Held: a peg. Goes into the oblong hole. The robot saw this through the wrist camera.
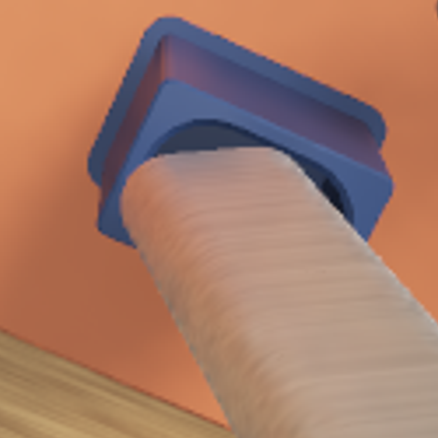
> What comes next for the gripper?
Tilt the peg's back end 9 deg left, pivoting on its tip. Twist it 28 deg clockwise, as seen from its back end. Shift the peg 4 mm right and 2 mm down in the image. Then push it straight in.
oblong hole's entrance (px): (245, 206)
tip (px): (213, 200)
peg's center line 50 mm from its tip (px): (317, 350)
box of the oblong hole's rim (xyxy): [145, 127, 345, 283]
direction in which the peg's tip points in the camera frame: [-0.16, -0.33, 0.93]
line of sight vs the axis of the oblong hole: 14 deg
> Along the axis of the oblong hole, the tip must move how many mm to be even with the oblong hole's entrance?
Can't tell exactly from nearly end-on: roughly 0 to 12 mm. A look from the side would settle it.
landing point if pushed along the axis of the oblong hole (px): (212, 188)
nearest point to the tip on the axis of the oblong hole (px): (247, 218)
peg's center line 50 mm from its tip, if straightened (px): (226, 337)
